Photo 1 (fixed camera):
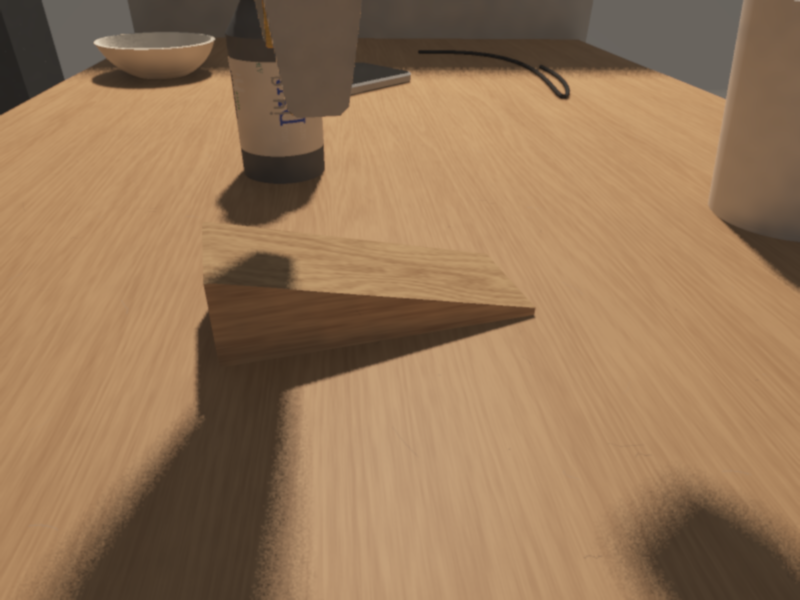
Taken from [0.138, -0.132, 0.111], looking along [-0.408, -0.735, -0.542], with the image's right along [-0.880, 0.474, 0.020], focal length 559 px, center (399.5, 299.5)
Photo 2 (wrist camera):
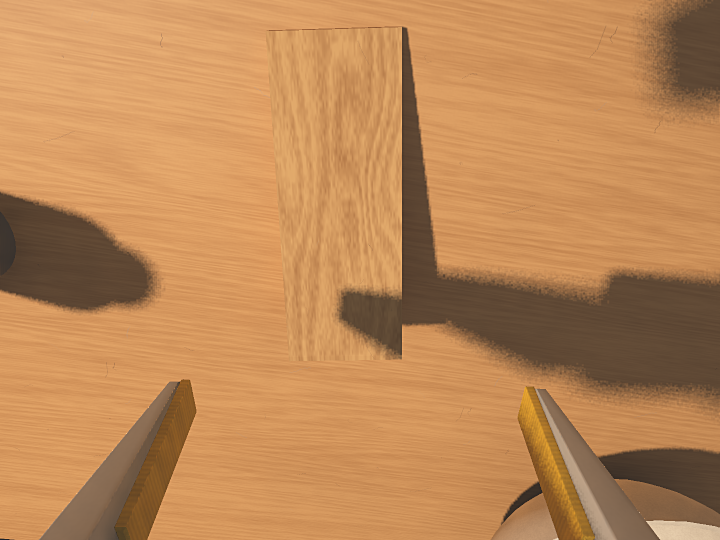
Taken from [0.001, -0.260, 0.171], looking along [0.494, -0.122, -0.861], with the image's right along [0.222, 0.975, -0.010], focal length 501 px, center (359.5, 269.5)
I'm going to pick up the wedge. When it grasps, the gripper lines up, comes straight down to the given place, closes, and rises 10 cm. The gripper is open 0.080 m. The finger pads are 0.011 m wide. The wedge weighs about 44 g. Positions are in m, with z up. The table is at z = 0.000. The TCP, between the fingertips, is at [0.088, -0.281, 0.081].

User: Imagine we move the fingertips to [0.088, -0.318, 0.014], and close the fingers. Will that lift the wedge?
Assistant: No.

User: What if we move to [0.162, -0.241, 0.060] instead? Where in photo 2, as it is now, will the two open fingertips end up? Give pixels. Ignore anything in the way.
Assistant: [404, 488] and [636, 492]

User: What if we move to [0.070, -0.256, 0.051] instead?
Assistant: [286, 253] and [578, 259]

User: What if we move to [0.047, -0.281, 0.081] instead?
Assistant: [117, 251] and [507, 259]

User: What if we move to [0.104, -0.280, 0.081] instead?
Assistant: [224, 439] and [531, 445]
